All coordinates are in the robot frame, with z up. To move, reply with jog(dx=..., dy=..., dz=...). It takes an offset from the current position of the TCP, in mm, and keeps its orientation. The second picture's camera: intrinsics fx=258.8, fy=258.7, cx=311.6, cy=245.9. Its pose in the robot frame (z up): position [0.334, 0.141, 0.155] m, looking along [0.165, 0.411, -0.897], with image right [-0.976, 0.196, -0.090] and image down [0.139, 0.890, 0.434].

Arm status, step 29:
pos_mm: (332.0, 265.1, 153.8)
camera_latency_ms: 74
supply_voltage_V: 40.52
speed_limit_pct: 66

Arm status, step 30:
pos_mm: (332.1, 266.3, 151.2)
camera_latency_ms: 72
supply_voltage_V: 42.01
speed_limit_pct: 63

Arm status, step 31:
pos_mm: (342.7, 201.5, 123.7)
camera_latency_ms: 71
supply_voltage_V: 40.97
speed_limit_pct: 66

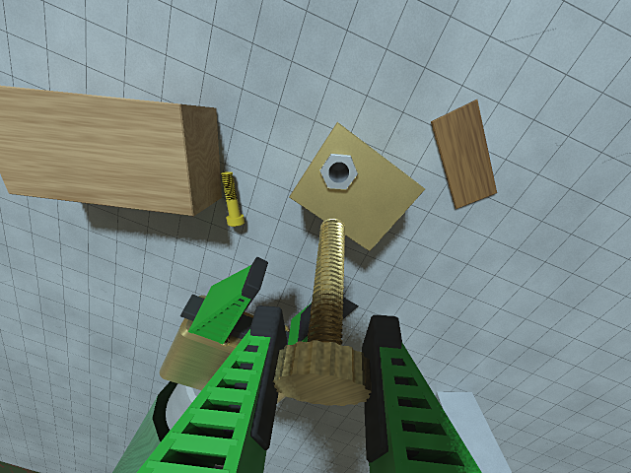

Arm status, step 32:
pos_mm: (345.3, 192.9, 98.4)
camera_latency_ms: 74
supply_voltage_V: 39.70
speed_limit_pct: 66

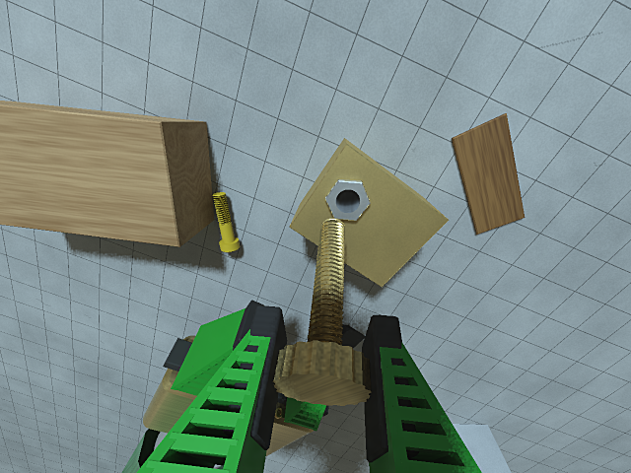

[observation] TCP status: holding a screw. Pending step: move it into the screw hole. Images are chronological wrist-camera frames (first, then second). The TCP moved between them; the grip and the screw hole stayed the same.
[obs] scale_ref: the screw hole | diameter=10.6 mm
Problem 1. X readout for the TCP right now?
345.3

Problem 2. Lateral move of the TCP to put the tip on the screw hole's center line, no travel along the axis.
jog(dx=-7.3, dy=-5.6, dz=0.0)

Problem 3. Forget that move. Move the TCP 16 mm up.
jog(dx=0.0, dy=0.0, dz=16.0)
